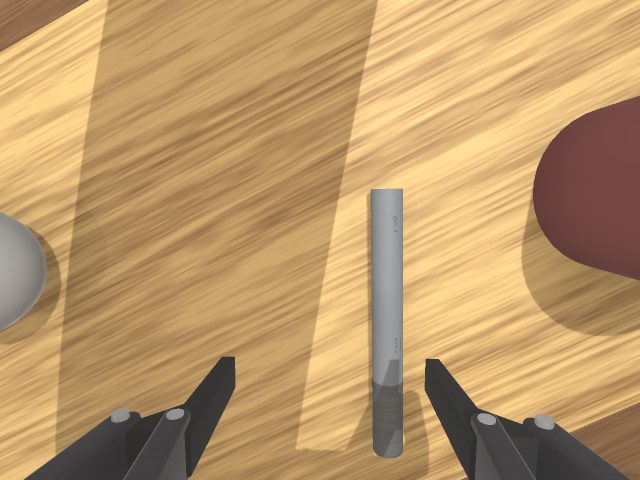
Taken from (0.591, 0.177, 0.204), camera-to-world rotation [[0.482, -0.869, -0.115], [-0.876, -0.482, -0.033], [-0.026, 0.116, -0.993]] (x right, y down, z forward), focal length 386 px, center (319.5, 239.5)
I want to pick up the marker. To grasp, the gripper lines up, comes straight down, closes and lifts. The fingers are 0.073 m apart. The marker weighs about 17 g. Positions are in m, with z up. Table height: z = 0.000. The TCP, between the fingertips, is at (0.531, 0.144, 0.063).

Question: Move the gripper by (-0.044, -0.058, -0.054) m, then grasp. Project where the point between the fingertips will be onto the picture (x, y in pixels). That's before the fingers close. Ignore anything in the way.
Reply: (384, 445)

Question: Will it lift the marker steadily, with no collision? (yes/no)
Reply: yes

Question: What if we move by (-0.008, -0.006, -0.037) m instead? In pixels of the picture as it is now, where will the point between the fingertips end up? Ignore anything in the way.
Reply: (332, 358)
